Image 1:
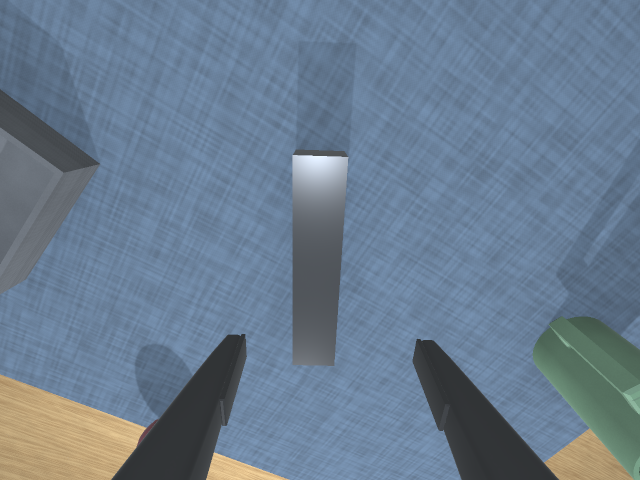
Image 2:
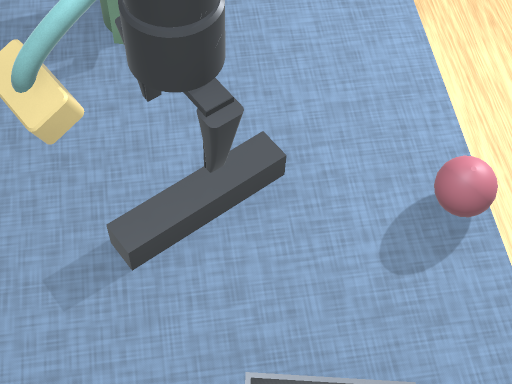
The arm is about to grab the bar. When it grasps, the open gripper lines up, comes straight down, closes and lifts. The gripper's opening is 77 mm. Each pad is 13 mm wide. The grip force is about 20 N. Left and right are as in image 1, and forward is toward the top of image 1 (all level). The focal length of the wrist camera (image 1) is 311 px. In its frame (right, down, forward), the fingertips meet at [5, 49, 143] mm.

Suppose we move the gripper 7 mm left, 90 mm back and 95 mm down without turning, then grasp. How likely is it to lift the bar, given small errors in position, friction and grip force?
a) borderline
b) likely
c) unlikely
b

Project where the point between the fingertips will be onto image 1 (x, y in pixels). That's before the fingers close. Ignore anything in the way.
[316, 353]
